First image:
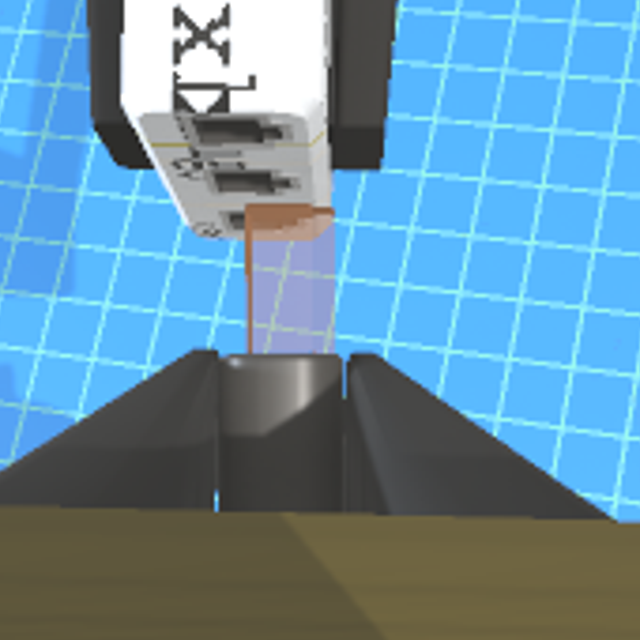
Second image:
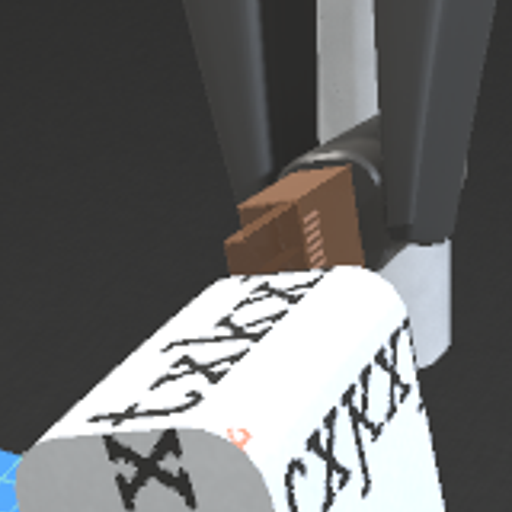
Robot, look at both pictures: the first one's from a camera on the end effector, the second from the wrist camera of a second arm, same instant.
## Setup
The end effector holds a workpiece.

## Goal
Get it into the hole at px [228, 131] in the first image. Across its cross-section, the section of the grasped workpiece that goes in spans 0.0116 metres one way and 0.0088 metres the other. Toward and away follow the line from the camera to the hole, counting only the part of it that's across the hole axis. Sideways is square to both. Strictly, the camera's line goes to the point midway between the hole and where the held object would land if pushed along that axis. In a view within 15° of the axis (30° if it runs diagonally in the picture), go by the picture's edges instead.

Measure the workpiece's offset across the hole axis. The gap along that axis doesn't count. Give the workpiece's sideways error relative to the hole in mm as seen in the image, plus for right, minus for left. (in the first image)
+5.7 mm
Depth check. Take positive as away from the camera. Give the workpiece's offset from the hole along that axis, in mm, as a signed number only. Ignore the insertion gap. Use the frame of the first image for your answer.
-8.0
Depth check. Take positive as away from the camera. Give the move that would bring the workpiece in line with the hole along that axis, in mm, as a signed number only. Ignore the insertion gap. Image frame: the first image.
+8.0
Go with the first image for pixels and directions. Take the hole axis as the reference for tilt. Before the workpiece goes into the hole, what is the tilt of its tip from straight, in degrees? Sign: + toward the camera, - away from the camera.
+2.9°
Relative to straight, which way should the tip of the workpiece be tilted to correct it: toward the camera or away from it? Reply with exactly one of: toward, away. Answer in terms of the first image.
away
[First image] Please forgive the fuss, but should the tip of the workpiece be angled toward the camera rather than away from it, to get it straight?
No
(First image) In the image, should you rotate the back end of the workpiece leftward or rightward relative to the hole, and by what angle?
Leftward, 1.7°
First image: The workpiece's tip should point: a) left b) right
b
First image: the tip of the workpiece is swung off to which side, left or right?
left
